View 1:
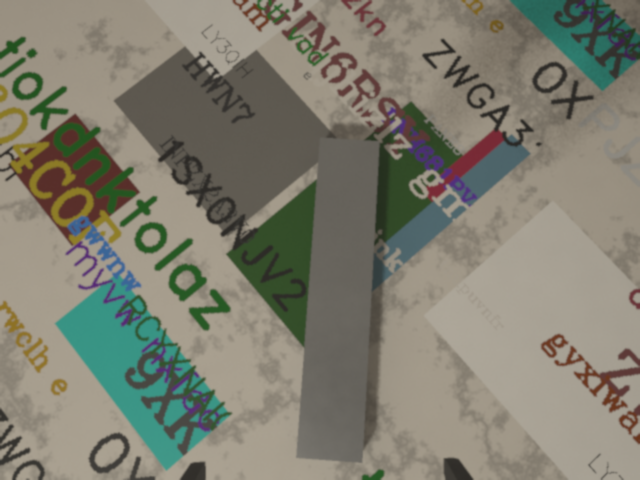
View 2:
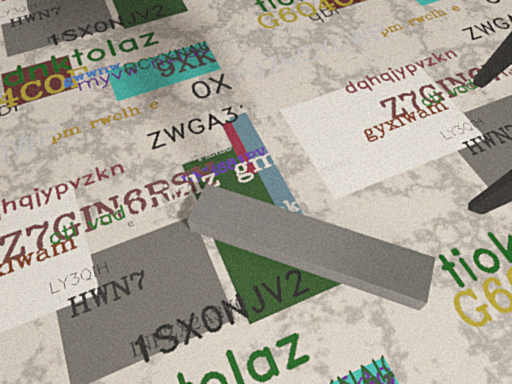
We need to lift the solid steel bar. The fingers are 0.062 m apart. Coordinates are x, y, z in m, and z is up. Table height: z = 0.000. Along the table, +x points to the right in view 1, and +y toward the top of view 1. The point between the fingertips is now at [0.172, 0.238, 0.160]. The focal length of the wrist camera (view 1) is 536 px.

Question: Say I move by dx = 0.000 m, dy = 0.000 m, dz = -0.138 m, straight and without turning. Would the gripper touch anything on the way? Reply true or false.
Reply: false

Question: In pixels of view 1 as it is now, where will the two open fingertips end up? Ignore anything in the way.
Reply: [263, 405] and [383, 403]
